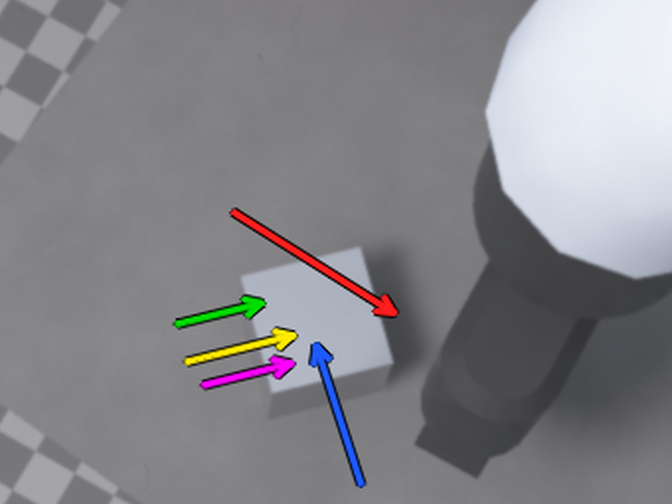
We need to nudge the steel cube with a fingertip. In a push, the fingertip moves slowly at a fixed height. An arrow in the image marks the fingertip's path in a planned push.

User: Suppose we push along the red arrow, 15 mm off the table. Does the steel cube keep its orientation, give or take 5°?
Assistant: No.
